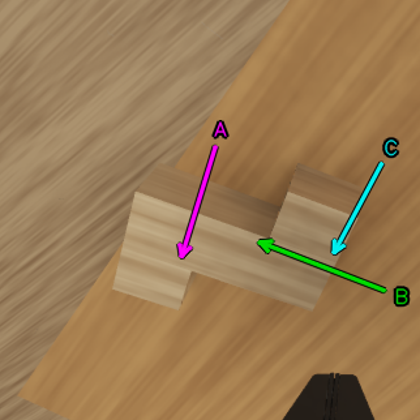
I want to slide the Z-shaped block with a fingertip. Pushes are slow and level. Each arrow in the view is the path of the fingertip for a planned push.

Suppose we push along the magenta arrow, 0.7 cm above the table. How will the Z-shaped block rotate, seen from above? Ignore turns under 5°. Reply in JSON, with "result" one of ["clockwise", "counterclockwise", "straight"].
{"result": "counterclockwise"}
